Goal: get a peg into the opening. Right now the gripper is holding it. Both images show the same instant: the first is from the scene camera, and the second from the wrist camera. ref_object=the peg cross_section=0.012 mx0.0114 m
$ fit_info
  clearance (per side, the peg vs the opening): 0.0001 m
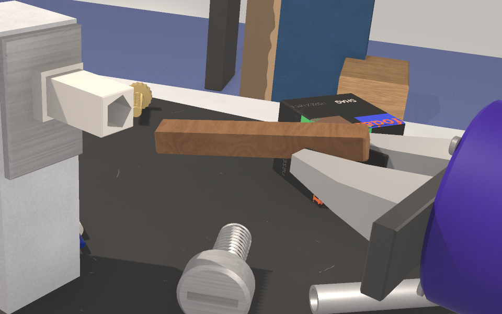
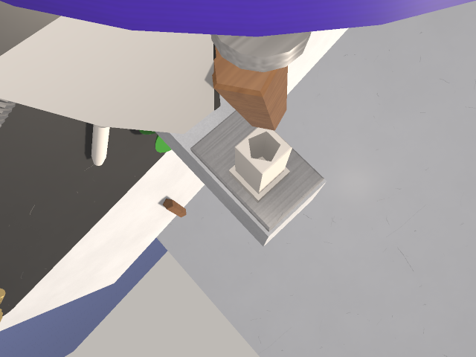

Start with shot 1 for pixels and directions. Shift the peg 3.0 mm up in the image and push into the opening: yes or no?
No. Tilt the peg's back end 17° down in the image and 12° closer to the camera, pivoting on its tip. Then make that move, and slide it straight in.
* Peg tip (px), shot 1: [160, 138]
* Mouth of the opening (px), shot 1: [118, 112]
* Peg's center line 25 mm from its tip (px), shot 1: [232, 140]
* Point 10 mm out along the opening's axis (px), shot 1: [139, 120]
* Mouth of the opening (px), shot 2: [263, 146]
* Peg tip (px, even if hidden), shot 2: [266, 112]
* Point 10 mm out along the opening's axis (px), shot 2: [265, 136]
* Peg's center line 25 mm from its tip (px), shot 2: [262, 101]
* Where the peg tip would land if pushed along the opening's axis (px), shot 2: [262, 139]
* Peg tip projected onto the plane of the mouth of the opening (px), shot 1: [114, 120]
